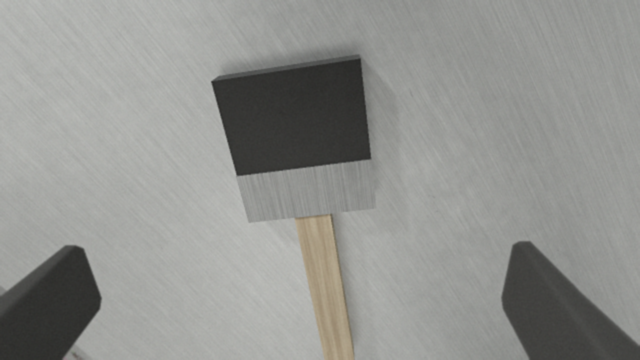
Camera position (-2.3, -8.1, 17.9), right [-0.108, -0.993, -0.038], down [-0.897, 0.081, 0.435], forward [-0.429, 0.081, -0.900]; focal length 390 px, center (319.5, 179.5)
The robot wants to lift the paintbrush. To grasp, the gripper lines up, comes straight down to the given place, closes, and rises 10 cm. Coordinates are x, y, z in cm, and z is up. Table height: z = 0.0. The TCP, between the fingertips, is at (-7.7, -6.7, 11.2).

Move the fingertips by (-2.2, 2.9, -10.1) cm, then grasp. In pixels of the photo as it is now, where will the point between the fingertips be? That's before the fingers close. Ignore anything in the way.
(260, 175)

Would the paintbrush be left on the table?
Yes.
